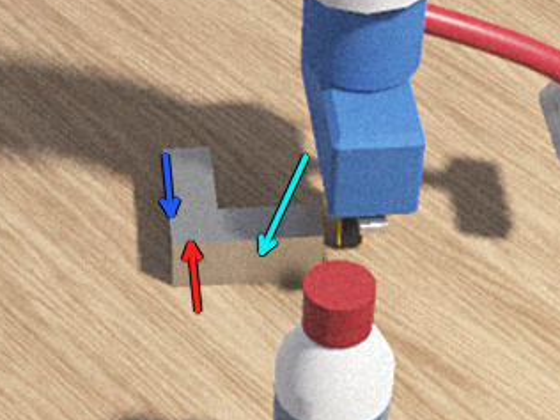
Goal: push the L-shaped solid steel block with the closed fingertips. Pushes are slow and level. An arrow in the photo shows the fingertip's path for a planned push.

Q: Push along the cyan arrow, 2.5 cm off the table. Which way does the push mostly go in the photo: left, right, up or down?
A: down

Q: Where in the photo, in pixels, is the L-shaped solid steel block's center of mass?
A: (223, 227)

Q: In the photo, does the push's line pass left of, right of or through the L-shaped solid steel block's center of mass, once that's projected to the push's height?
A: Right of it

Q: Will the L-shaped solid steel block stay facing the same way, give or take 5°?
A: No
